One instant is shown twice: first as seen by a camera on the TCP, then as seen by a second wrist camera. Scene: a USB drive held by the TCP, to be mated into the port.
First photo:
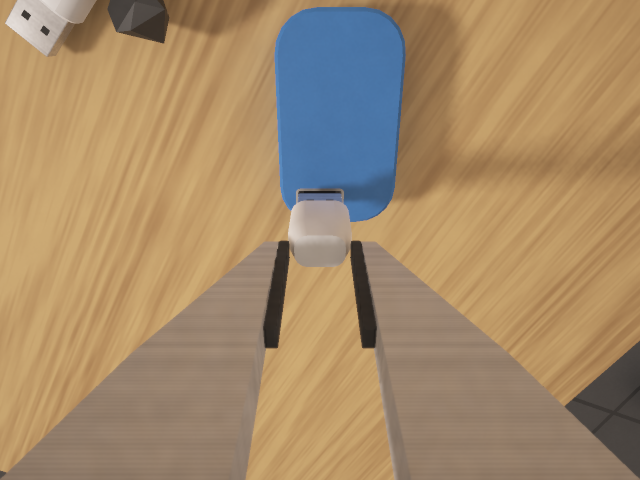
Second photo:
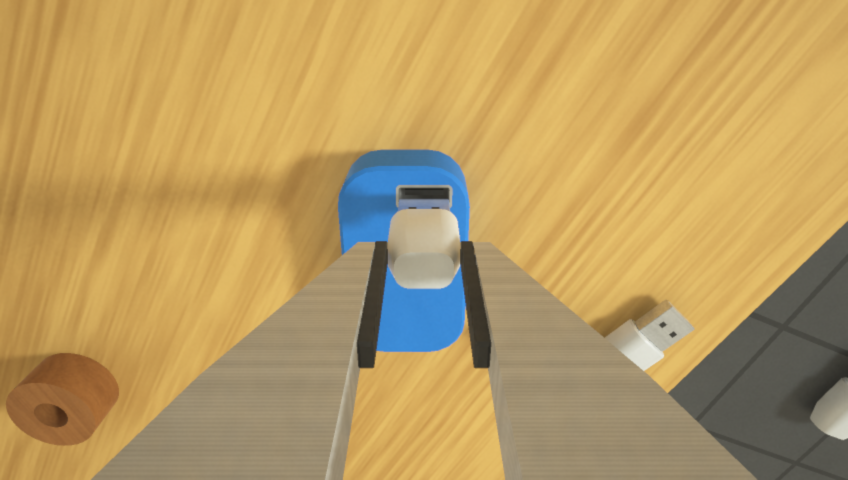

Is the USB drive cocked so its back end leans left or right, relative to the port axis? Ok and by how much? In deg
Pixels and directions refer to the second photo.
0 degrees
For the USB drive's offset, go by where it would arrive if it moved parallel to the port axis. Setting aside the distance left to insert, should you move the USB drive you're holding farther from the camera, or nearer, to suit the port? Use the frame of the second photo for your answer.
Nearer
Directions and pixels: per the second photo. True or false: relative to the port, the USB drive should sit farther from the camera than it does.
False
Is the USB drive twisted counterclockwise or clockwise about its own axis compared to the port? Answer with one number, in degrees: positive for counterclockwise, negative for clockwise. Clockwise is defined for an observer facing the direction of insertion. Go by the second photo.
0
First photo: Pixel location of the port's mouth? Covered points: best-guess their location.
(319, 199)
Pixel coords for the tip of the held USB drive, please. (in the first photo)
(319, 200)
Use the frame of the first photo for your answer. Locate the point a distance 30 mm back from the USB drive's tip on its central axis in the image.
(319, 251)
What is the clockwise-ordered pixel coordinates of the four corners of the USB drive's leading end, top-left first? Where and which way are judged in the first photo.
(298, 193), (341, 193), (341, 208), (298, 208)
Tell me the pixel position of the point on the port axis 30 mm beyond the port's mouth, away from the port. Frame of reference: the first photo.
(320, 246)
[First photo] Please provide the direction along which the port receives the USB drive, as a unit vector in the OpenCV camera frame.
[0.00, -0.45, 0.89]
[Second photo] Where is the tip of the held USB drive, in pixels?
(423, 207)
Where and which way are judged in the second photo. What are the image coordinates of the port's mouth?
(424, 197)
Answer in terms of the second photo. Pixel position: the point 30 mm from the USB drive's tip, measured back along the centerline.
(423, 270)
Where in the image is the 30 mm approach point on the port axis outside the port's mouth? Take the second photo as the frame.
(423, 254)
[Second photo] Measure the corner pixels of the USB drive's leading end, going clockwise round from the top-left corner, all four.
(398, 199), (449, 199), (448, 216), (399, 216)
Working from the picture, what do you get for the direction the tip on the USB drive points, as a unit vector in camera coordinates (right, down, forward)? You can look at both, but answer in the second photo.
[0.00, -0.45, 0.89]
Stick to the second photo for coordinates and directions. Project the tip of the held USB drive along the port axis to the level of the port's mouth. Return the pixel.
(424, 201)
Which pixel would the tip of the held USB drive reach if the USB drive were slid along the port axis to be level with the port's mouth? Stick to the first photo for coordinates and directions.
(319, 195)
